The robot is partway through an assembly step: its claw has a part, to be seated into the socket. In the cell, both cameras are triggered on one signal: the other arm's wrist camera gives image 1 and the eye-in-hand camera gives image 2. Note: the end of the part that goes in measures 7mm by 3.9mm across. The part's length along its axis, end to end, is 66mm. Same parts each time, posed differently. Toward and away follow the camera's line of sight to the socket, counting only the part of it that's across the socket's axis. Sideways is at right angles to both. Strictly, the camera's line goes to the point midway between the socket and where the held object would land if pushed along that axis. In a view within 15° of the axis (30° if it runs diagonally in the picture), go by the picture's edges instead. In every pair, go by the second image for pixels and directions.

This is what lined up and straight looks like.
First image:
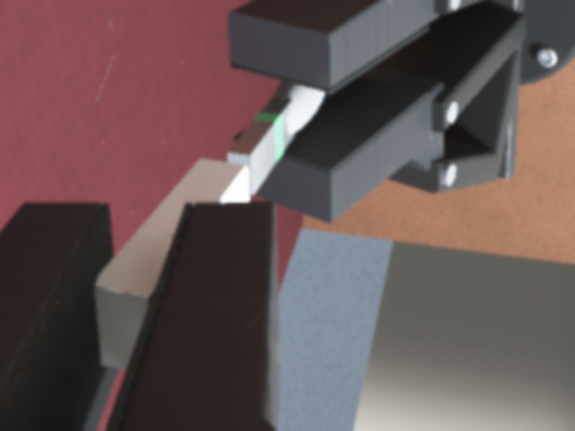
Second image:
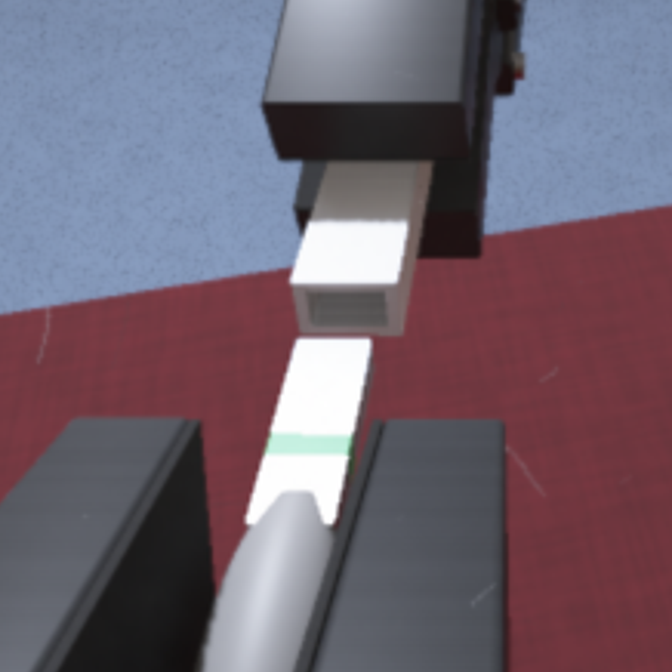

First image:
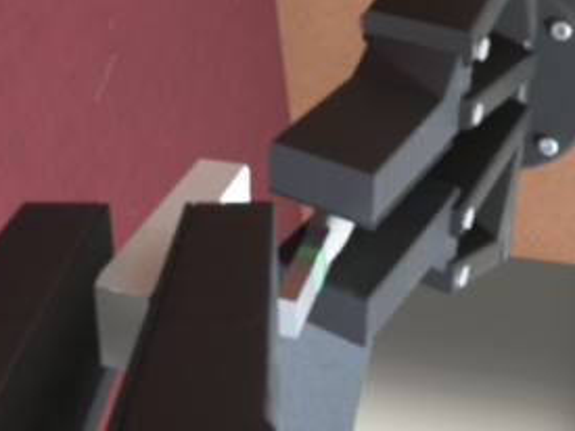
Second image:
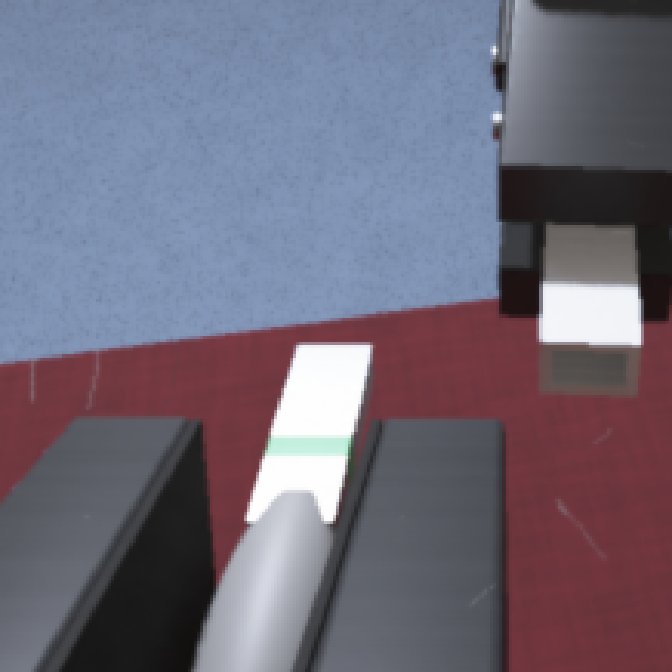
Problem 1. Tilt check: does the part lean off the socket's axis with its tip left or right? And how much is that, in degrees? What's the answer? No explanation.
0 degrees

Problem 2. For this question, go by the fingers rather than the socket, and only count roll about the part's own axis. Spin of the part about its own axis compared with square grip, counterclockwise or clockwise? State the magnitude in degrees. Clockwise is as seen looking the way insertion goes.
0 degrees

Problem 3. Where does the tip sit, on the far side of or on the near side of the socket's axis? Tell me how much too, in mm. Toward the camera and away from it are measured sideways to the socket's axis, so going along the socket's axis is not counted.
near side, 4 mm

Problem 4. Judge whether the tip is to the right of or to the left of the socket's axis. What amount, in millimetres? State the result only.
left, 26 mm
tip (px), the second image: [337, 359]
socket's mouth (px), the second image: [589, 369]
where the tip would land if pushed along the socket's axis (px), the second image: [348, 314]

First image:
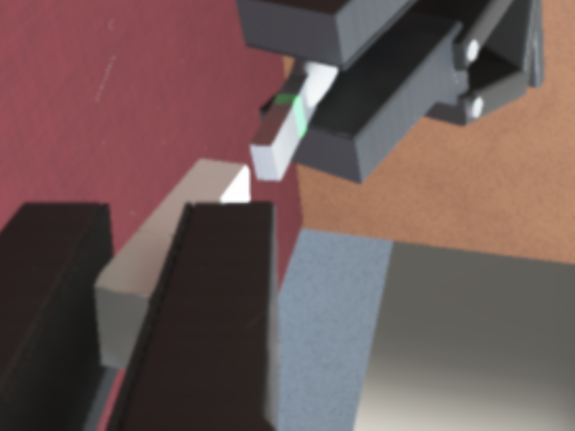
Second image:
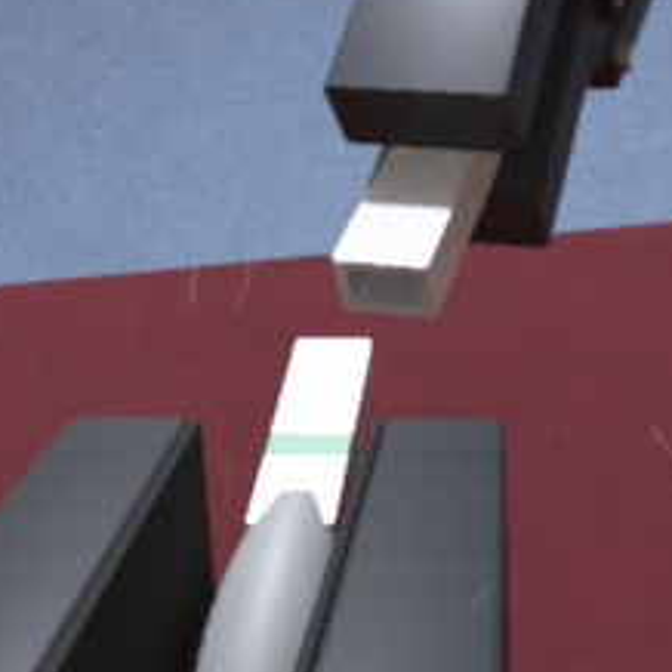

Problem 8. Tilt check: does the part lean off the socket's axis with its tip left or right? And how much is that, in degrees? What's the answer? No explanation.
left, 10 degrees

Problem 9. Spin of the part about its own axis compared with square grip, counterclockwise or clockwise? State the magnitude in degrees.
0 degrees

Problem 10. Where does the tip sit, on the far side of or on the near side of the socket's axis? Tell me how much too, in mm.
near side, 2 mm

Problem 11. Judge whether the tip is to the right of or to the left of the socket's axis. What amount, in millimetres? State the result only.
left, 2 mm
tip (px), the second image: [337, 352]
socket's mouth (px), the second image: [384, 289]
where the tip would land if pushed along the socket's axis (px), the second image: [375, 273]
